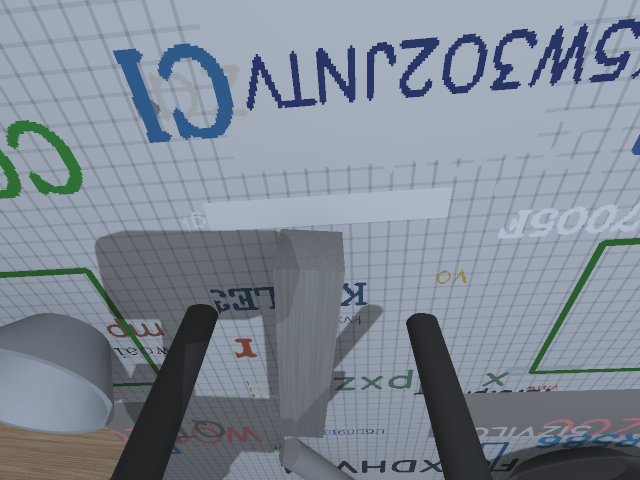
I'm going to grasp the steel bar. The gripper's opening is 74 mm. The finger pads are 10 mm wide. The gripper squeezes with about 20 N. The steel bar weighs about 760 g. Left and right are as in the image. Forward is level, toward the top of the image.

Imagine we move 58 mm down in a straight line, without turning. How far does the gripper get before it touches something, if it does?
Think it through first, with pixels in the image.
Path of the gripper's tip: [312, 314] to [316, 230]
Height above the table: 29 mm to -29 mm
After 30 mm, a finger hits the table at [396, 270].
Answer: About 30 mm
